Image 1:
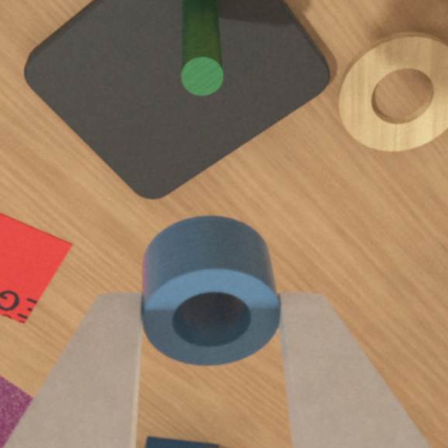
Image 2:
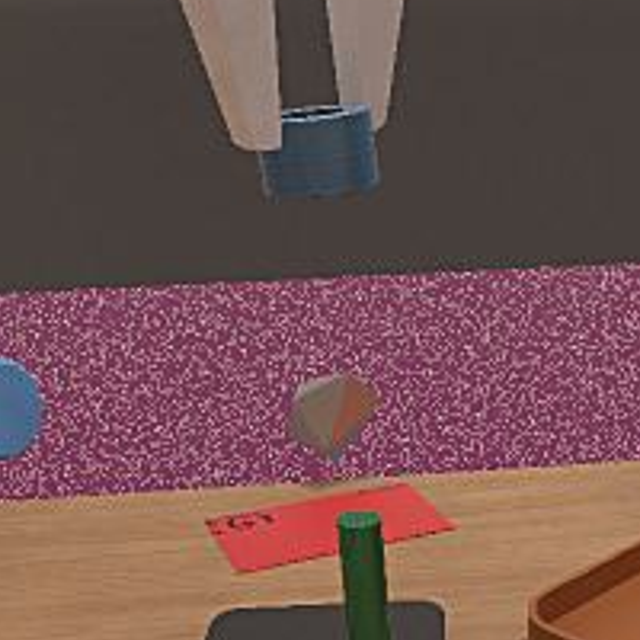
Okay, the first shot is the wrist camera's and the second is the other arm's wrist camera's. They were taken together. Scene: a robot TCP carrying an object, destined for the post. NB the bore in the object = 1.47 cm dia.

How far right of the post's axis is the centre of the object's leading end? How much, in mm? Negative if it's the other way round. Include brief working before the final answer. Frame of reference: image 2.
Leading end at (322, 188), post at (358, 518)
Gap along the axis ≈ 79.7 mm
Pushed straight on, it lands at (353, 516)
Its miss has a component of 4.8 px left
Scale that way ≈ 3.9 px/mm
Offset = 4.8 / 3.9 = 1.2 mm
So: -1.2
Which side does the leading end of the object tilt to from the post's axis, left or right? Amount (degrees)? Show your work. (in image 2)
Leading end at (322, 188)
10 mm back along its center line: (315, 140)
If it were straight, that would be at (318, 139)
The difference has a component of 3.0 px left
At about 4.58 px/mm, that's 3.0 / 4.58 = 0.7 mm
Its rear end leans asin(0.7 / 10) = 4° that way, so its leading end points right
So: right, 4°
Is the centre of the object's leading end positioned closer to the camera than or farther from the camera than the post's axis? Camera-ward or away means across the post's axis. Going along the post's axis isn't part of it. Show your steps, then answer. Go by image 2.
Image 2: leading end at (322, 188), post at (358, 518)
Image 1: leading end at (206, 264), post at (202, 76)
Let g be the gap along the axis, d the offset away from image 2's camera, and s the offset to the right in image 2
s ≈ -1.2 mm
In image 2 it looks 74.0 mm out along the axis: 0.92 g + 0.39 d = 74.0
In image 1 it looks -0.5 mm across the axis (right is positive): -0.76 d - 0.65 s = -0.5
Solving: g = 79.7 mm, d = 1.7 mm
So: farther
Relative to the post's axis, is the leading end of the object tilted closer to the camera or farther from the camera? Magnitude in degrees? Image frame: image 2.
0°
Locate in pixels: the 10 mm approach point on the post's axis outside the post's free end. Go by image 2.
(355, 482)
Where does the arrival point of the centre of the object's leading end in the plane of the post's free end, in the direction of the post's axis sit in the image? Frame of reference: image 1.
(200, 83)
